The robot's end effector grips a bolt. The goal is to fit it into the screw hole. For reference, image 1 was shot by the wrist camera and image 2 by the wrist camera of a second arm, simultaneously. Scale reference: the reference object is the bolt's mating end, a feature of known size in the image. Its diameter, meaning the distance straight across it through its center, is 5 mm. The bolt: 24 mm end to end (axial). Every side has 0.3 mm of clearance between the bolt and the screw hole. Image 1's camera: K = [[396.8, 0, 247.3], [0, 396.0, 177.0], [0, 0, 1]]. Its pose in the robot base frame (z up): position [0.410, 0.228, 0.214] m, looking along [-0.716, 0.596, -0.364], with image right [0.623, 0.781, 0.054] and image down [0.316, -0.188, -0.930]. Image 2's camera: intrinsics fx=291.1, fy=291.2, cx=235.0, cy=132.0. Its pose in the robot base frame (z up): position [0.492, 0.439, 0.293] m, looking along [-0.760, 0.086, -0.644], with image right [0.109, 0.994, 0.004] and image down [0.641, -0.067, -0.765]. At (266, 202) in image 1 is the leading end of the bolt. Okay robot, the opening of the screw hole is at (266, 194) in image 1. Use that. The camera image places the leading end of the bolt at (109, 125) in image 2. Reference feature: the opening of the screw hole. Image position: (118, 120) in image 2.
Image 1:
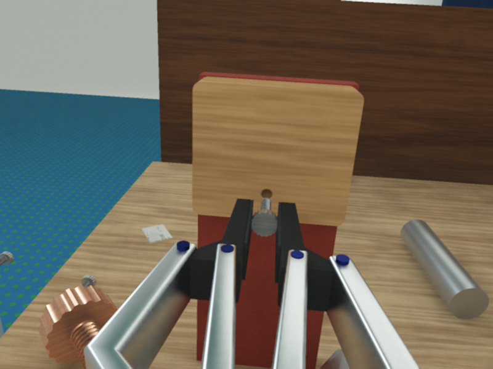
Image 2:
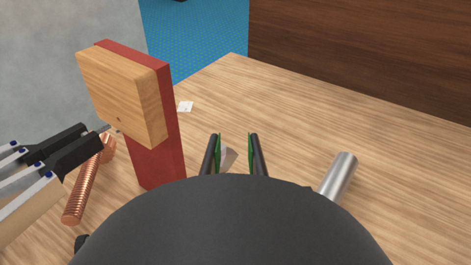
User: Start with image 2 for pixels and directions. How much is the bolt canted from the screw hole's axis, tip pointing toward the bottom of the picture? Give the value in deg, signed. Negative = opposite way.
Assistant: 0

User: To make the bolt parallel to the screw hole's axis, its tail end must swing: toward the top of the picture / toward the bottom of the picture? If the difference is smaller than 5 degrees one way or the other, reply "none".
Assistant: none

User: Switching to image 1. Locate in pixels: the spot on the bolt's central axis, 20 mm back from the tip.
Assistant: (264, 220)

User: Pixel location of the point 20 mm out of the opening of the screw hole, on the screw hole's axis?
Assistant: (265, 211)

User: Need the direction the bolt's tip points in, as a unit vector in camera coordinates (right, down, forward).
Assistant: [0.08, -0.36, 0.93]

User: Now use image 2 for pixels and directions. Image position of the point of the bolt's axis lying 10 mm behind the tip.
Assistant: (99, 131)

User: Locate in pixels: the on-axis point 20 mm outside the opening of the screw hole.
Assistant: (99, 131)

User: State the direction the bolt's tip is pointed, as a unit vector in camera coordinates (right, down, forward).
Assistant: [0.60, -0.52, 0.61]

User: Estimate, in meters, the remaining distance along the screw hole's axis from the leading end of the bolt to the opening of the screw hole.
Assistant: 0.0095 m

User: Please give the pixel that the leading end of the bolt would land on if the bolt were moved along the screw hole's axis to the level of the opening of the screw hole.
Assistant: (118, 120)

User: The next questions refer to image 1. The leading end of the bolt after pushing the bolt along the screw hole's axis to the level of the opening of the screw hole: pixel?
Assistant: (266, 194)
